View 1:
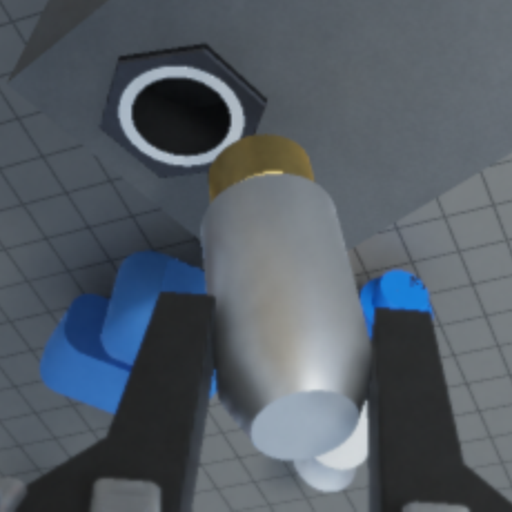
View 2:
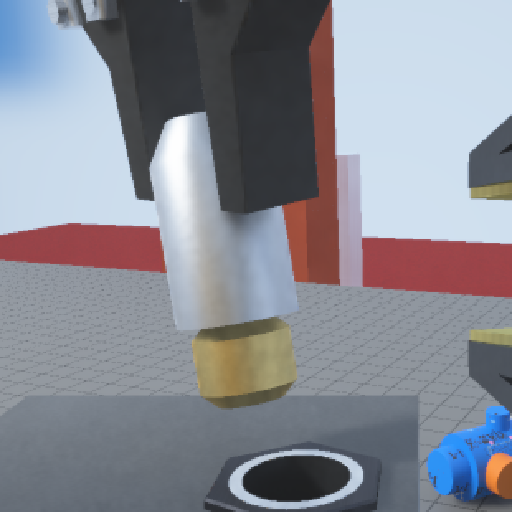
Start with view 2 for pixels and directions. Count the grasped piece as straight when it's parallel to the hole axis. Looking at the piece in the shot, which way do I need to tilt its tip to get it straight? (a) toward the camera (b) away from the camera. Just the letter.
b
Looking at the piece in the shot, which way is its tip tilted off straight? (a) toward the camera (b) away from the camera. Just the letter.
a
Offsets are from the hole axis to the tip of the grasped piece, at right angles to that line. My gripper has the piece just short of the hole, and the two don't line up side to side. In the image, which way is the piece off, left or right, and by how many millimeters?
Left, 6.8 mm
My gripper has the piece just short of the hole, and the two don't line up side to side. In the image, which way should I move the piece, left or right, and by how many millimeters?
Right, 6.8 mm
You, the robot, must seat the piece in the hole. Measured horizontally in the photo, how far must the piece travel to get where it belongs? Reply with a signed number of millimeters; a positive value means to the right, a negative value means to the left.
+6.8 mm
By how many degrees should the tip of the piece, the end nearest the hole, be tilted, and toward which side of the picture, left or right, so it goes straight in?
7° to the left
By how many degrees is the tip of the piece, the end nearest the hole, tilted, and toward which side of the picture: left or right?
7° to the right
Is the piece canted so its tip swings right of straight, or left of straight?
Right
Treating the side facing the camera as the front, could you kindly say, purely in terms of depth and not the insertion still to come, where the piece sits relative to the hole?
Behind it
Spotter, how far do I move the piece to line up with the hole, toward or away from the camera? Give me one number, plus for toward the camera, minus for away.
+12.3 mm
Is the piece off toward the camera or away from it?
away
